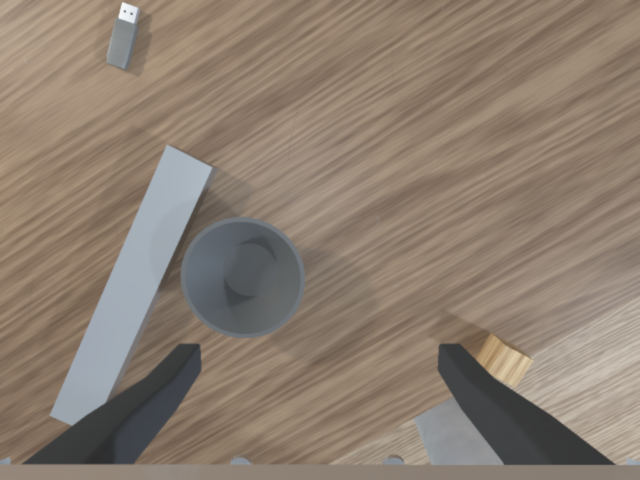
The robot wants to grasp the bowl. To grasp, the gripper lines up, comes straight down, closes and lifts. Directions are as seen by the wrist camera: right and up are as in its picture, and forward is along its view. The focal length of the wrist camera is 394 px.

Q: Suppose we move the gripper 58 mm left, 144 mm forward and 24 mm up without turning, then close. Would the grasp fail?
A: No.

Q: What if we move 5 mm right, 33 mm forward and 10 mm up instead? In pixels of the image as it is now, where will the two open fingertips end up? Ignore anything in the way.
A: [229, 319] and [428, 319]

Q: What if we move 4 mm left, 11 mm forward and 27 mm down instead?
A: [200, 408] and [423, 408]
